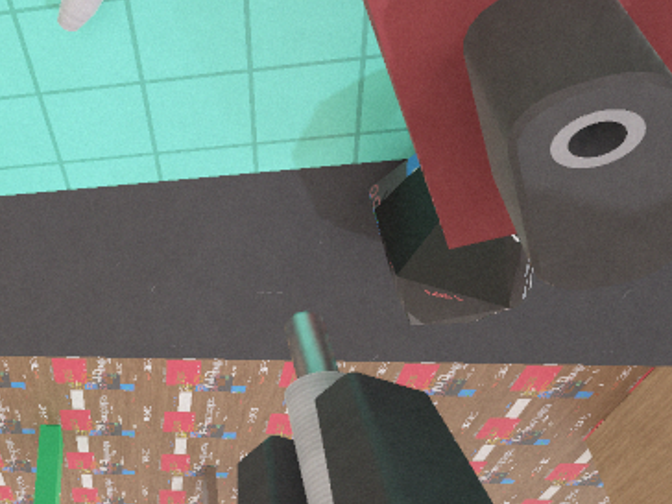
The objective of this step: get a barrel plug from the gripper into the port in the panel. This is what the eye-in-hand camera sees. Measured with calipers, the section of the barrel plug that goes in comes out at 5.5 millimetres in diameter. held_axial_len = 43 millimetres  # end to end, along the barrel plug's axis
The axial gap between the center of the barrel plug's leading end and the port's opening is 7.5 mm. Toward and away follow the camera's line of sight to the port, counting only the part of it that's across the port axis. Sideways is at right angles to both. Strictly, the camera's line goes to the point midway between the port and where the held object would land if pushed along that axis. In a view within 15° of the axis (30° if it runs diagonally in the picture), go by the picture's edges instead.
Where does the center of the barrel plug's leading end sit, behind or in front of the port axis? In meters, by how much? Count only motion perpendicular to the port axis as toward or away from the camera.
0.0126 m behind
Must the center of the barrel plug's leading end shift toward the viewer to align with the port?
Yes
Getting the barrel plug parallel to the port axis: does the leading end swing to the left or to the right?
Right
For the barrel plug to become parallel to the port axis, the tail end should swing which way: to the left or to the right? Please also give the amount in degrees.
5° left
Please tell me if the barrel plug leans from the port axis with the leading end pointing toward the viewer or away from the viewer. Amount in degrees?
4° away
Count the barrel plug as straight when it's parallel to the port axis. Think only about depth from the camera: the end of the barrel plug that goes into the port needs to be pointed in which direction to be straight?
Toward the camera
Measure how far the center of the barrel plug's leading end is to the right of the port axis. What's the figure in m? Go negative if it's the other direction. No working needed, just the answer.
-0.0400
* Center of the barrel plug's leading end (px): x=303, y=319
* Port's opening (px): x=597, y=139
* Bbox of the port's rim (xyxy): [567, 120, 627, 157]
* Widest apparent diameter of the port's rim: 62 px
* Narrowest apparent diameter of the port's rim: 33 px
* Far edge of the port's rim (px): x=598, y=155
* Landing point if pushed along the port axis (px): x=295, y=273
